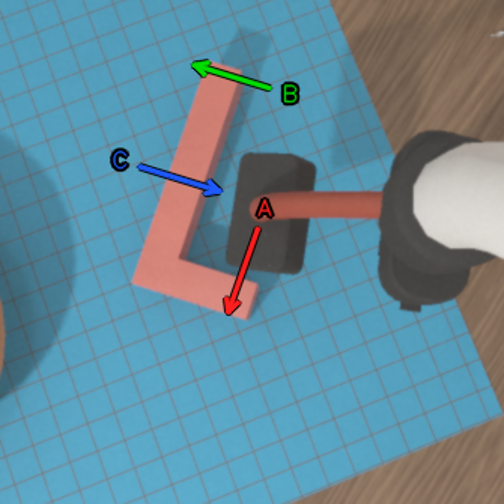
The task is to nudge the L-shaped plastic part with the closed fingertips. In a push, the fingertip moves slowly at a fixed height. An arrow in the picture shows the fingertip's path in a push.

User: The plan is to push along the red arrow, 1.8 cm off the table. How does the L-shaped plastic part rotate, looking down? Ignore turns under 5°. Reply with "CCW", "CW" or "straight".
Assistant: CW
